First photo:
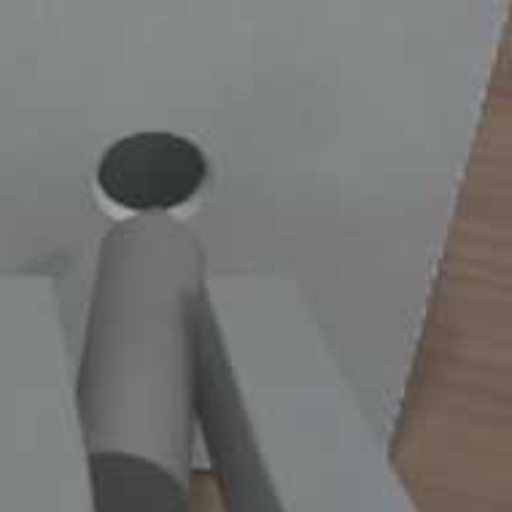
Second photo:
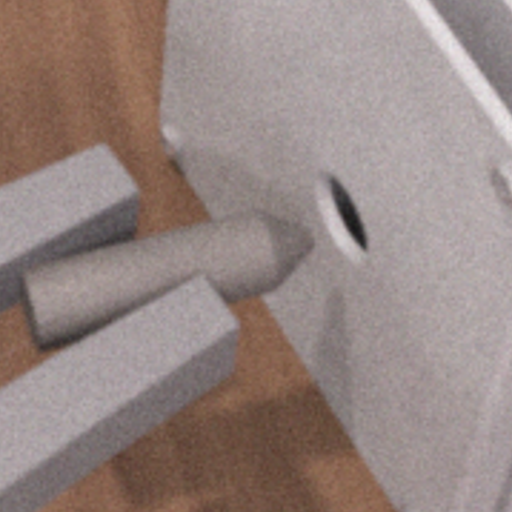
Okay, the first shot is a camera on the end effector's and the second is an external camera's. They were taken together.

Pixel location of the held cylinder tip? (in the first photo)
(157, 216)

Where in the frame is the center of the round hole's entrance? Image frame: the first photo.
(152, 180)

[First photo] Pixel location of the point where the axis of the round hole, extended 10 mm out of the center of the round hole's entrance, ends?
(161, 236)

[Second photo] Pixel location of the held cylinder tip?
(312, 238)

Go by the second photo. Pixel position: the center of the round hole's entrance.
(341, 216)

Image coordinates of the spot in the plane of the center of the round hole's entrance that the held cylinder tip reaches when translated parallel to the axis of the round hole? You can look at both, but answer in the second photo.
(341, 224)

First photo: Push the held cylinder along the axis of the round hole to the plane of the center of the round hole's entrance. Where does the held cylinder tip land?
(153, 191)

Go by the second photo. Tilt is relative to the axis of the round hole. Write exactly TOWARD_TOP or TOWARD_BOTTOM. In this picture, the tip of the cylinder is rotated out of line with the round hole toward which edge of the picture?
TOWARD_BOTTOM

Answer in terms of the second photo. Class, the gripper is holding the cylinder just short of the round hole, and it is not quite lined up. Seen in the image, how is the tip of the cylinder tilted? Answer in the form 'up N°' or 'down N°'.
down 10°

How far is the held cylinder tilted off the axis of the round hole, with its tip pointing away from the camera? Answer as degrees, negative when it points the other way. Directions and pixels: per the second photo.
-5

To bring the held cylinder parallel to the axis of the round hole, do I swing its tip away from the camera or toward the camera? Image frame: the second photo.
away

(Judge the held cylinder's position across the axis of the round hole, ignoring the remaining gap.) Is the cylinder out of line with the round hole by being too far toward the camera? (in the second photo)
No

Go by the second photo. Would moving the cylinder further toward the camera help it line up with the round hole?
Yes
